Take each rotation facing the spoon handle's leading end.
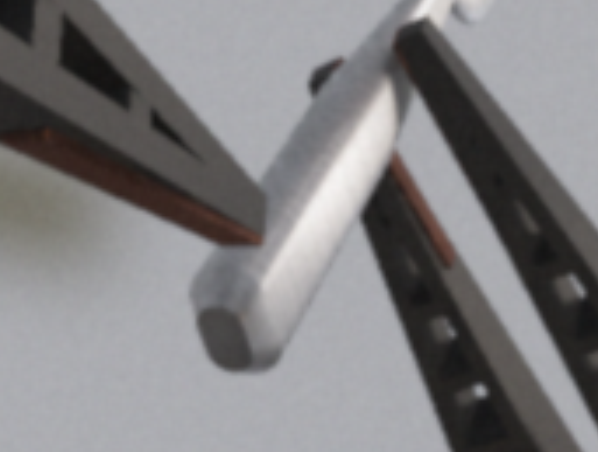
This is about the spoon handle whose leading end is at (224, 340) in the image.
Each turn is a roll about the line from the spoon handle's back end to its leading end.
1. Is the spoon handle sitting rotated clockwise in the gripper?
yes
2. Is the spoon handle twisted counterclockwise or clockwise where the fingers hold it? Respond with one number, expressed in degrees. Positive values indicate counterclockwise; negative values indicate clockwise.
-12
